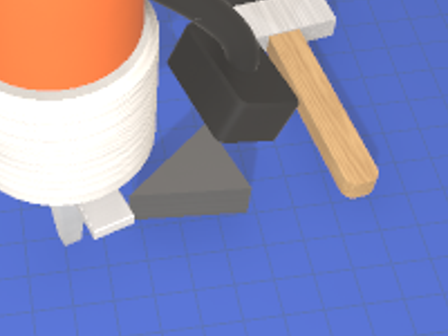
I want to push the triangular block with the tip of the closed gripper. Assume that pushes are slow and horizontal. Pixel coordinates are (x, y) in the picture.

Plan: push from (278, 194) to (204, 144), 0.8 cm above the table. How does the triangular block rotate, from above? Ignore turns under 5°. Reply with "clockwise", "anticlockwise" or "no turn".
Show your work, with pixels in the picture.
In the picture, it goes mostly left.
The center of mass is at (194, 180).
The push's line passes above the center of mass.
Pushing left, above the center of mass, turns it counterclockwise.
Answer: anticlockwise
